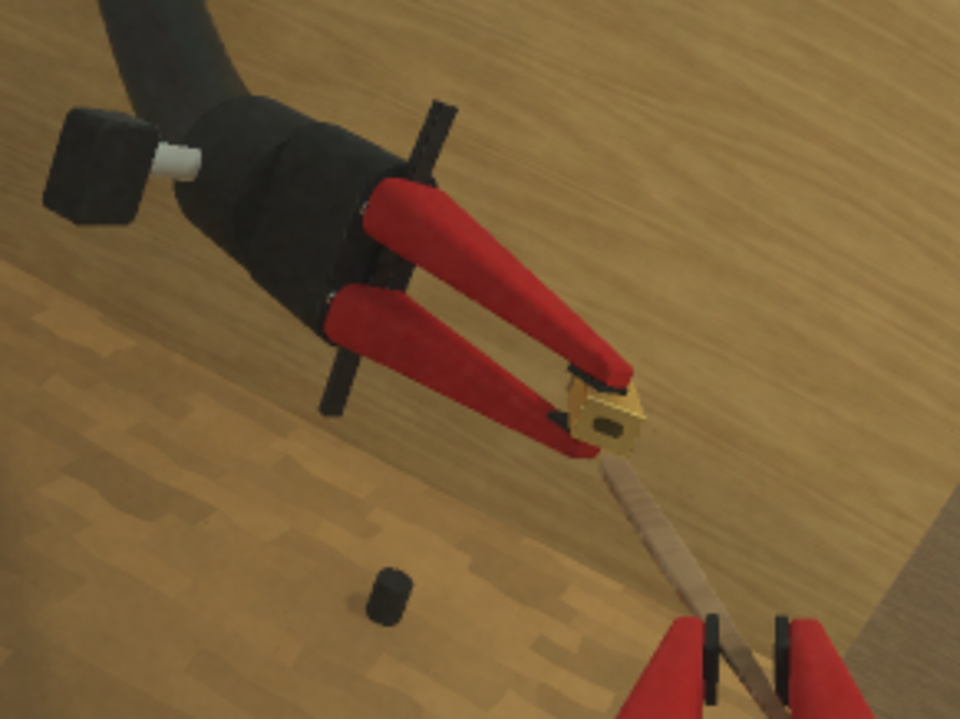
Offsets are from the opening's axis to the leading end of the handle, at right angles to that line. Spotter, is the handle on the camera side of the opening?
No
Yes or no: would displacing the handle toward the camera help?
Yes
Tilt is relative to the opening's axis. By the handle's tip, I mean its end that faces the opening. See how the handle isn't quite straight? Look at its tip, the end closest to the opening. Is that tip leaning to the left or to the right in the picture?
Left
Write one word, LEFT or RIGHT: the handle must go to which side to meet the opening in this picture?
RIGHT
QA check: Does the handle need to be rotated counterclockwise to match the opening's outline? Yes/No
No
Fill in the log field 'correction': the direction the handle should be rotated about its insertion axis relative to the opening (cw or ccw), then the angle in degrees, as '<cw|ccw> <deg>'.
cw 25
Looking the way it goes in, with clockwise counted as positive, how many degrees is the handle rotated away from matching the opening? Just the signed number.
-25
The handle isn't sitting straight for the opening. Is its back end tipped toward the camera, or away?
Away
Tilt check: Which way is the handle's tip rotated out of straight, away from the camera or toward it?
The tip is rotated 8° toward the camera.
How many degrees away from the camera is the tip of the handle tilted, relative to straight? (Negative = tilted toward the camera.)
-8°
